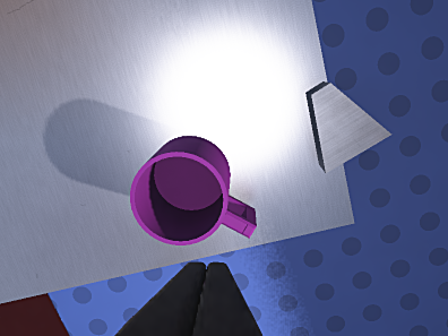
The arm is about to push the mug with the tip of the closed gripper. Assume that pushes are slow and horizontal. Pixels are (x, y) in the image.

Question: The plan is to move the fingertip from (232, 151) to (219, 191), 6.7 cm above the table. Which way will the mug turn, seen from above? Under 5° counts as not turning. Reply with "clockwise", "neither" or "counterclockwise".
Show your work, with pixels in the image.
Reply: In the image, it goes mostly down.
The center of mass is at (192, 187). Projected to the push's height, it's at (187, 200).
The push's line passes right of the center of mass.
Pushing down, right of the center of mass, turns it clockwise.
Answer: clockwise
